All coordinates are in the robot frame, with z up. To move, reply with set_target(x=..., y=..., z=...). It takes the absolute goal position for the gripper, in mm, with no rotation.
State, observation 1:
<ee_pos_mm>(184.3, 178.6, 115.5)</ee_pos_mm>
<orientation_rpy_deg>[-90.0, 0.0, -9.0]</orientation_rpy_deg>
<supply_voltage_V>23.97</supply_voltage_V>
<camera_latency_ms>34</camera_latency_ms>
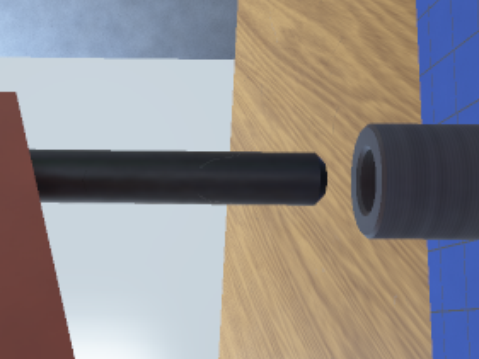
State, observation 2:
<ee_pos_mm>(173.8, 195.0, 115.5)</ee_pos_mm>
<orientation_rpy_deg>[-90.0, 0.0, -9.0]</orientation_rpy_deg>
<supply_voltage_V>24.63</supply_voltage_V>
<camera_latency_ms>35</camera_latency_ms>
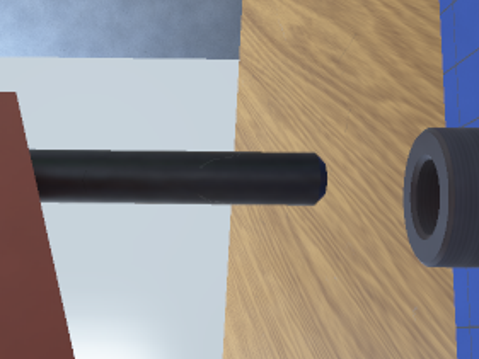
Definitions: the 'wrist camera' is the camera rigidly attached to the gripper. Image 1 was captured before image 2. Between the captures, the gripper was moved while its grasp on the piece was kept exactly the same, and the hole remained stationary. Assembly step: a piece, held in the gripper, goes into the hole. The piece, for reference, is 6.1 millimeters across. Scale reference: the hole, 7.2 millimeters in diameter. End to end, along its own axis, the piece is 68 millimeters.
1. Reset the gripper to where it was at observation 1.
set_target(x=184.3, y=178.6, z=115.5)
